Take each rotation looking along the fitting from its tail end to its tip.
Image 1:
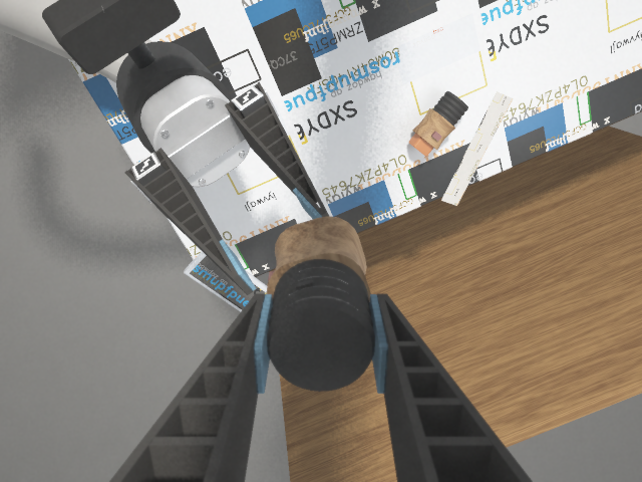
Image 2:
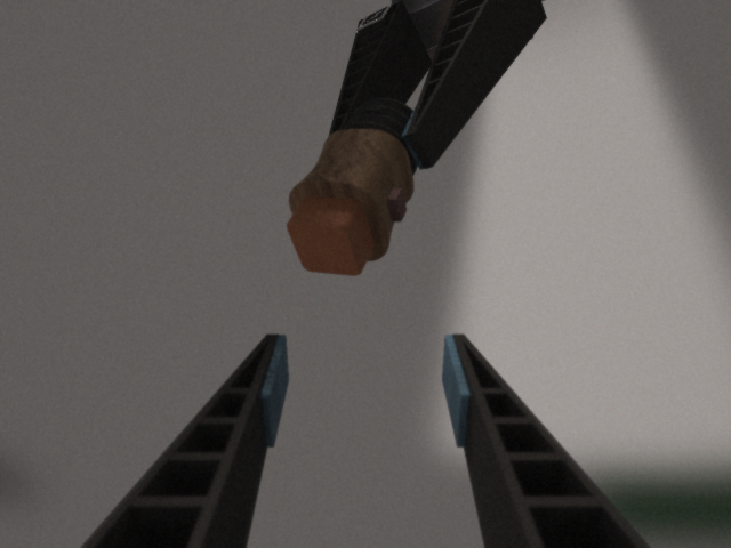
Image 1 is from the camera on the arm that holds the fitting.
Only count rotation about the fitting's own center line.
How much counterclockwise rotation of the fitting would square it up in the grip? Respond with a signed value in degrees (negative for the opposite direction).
-17
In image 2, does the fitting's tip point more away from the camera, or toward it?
toward
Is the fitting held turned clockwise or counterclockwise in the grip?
counterclockwise
